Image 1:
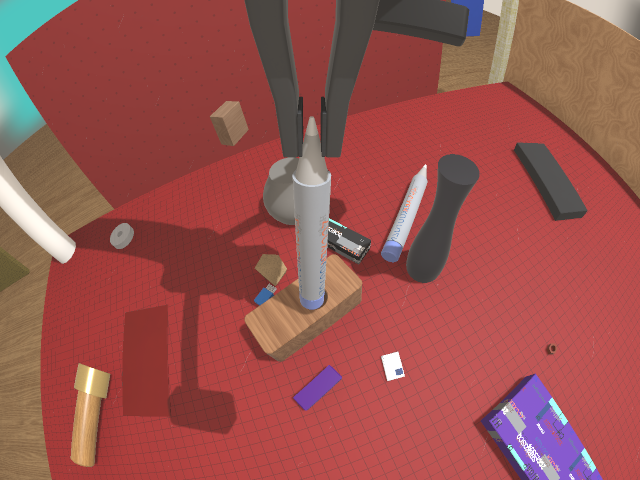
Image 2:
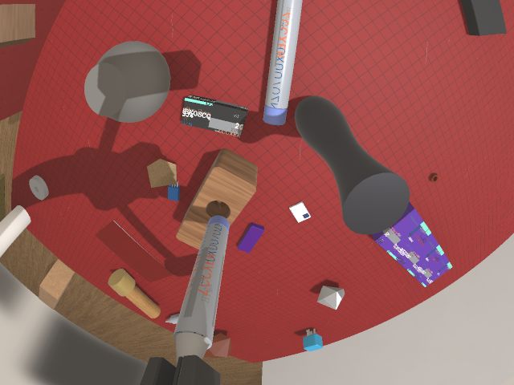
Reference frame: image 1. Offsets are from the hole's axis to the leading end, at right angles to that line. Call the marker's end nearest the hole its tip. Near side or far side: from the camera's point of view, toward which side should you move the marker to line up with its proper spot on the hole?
Far side

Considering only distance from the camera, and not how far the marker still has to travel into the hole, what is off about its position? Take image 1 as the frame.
It is too close to the camera

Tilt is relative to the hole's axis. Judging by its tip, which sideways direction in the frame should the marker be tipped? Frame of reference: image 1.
Right

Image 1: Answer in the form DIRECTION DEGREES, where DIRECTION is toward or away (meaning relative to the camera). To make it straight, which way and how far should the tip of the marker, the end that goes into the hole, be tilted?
away 6

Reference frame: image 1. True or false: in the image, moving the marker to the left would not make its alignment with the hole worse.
False

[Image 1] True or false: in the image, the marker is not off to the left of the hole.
False

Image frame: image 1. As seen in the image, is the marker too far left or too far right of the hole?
Too far left
